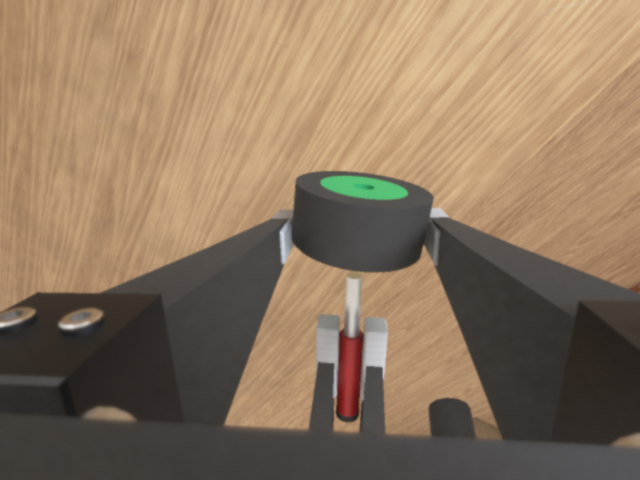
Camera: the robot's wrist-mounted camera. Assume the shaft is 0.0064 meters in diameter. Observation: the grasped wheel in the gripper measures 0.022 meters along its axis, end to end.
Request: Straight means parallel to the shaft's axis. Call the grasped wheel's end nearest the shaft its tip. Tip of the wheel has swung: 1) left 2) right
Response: 1
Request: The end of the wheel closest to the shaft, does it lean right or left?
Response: It leans left.
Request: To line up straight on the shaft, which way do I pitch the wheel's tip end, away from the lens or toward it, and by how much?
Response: Toward the lens, 2°
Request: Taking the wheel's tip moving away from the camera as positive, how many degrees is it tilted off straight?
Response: 2°
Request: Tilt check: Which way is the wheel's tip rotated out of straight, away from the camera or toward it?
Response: The tip is rotated 2° away from the camera.
